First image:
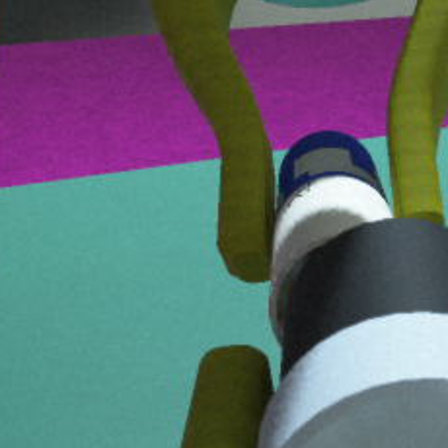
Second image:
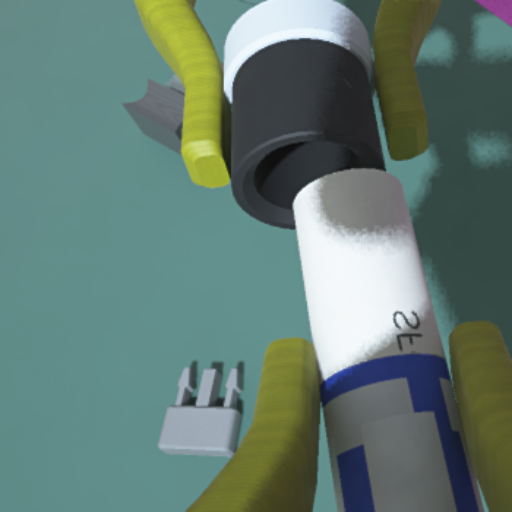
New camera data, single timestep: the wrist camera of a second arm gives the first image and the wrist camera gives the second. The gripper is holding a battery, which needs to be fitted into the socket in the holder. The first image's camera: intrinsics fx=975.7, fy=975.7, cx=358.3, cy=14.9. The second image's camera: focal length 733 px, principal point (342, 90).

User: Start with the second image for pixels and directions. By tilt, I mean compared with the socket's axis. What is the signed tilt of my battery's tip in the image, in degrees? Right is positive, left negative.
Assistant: -3.3°
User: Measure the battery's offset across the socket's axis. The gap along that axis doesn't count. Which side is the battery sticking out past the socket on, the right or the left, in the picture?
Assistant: right
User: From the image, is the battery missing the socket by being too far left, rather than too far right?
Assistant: No
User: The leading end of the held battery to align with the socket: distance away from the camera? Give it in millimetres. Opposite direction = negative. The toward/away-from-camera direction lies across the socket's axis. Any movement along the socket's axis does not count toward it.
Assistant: 0.6
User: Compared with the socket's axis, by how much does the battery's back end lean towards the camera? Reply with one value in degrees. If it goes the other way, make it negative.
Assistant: -8.0
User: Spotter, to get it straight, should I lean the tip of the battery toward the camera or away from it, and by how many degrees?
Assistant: Away from the camera, 8.0°
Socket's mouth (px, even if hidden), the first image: (397, 320)
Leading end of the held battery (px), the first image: (344, 308)
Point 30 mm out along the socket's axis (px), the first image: (383, 213)
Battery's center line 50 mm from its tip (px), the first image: (330, 199)
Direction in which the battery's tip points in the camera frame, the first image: [0.06, 0.07, -1.00]
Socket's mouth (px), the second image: (309, 185)
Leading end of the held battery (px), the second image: (347, 197)
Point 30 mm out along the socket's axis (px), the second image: (325, 354)
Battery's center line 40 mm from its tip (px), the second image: (400, 460)
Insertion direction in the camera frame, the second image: [-0.10, -0.69, 0.71]
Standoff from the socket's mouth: 3.8 mm
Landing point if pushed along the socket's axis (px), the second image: (345, 179)
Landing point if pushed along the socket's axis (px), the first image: (345, 325)
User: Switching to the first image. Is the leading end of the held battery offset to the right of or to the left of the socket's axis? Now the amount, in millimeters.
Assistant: Left, 6.1 mm
